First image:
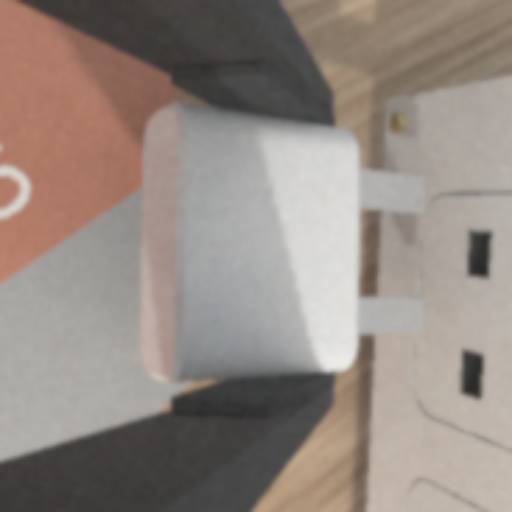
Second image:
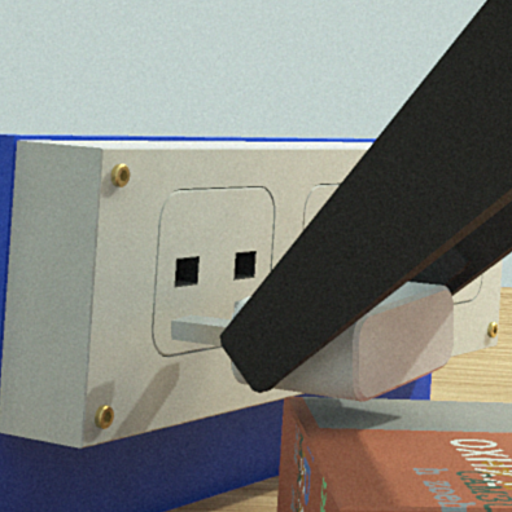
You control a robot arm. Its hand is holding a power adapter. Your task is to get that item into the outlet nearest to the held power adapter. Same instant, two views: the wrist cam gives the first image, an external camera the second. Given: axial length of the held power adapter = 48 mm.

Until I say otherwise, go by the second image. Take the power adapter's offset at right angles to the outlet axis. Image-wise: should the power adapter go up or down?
Up
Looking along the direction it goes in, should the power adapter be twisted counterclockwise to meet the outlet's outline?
No.
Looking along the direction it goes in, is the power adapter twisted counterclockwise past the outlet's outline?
Yes.
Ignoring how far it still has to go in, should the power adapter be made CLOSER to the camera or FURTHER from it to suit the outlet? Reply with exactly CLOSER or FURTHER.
FURTHER
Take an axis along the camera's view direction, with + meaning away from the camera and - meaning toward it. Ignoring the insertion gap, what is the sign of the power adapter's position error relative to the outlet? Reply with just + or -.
-
